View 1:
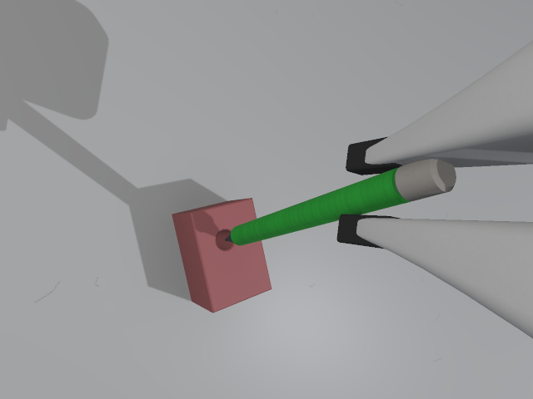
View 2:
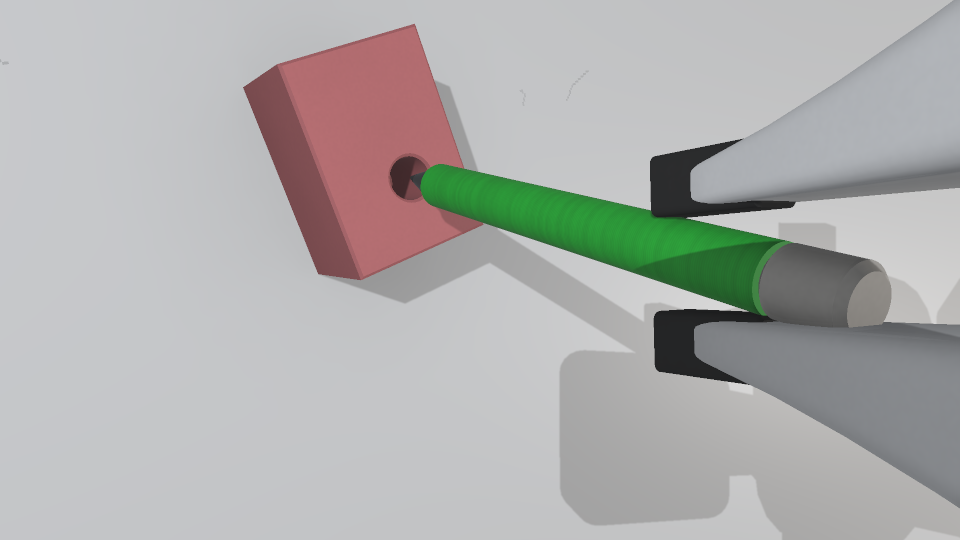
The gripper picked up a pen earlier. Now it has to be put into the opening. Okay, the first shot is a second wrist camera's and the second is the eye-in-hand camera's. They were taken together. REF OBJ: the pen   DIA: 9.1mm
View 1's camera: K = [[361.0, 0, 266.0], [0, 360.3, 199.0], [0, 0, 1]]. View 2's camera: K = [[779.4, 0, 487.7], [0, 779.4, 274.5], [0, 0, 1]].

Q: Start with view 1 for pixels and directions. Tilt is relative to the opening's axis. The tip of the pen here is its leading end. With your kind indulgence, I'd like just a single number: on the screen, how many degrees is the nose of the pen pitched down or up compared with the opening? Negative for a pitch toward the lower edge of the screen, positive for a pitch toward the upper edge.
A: -10°
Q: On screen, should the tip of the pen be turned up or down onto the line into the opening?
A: up
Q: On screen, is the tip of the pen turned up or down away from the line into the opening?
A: down
